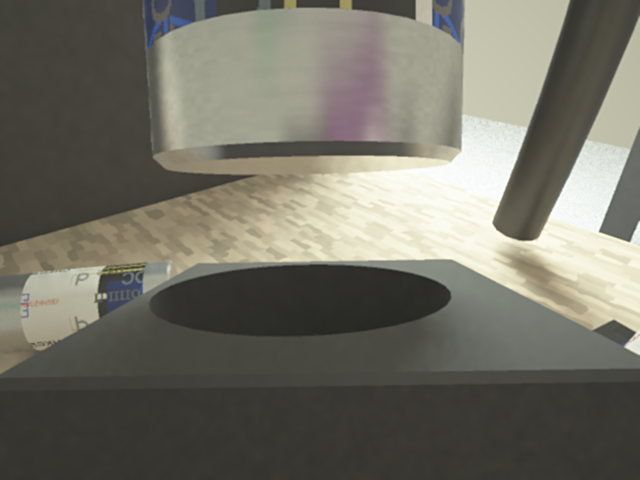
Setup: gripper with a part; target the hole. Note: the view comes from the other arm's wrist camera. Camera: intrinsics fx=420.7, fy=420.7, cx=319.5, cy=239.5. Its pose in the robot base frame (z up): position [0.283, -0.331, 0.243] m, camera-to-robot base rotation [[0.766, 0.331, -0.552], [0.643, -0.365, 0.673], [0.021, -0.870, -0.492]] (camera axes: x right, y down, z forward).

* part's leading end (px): (308, 168)
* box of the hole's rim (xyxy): [148, 264, 450, 336]
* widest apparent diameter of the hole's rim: 302 px
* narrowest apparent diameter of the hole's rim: 71 px
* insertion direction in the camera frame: [0.02, 0.99, 0.11]

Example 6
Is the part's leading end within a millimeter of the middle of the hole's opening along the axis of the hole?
no
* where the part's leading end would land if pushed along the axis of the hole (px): (311, 290)
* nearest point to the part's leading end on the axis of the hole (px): (299, 169)
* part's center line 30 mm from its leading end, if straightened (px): (305, 23)

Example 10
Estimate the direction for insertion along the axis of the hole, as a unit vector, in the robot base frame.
[0.28, -0.28, -0.92]

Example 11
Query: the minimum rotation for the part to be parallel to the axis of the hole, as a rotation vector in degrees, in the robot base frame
[0, 0, 0]

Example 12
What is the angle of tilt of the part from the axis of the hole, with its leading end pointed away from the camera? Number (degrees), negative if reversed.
0

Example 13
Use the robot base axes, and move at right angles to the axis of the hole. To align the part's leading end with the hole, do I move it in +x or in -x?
-x

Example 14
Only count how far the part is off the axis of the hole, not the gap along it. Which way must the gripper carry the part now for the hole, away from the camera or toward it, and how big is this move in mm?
Away from the camera, 2.7 mm.

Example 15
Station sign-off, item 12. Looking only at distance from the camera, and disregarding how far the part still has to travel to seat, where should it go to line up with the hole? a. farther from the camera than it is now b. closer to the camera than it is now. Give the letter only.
a

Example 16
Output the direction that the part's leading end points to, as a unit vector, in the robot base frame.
[0.28, -0.28, -0.92]

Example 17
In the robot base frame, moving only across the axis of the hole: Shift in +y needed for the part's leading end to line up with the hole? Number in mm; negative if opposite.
0.4
